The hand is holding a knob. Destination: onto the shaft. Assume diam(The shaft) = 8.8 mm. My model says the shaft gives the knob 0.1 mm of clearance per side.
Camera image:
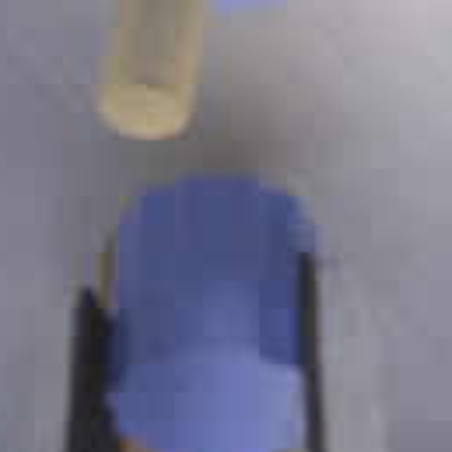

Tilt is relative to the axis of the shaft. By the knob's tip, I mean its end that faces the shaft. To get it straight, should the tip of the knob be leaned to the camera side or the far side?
Lean it 2.6° to the camera side.
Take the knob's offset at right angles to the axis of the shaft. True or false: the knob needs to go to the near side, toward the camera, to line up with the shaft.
False
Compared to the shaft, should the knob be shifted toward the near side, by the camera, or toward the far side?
Toward the far side, 4.8 mm.
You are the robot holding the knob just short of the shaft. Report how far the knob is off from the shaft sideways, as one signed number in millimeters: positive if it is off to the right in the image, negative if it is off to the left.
+8.4 mm
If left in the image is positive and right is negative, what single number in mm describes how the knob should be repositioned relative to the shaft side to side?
+8.4 mm
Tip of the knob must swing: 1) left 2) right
2
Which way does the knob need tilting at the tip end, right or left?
Right
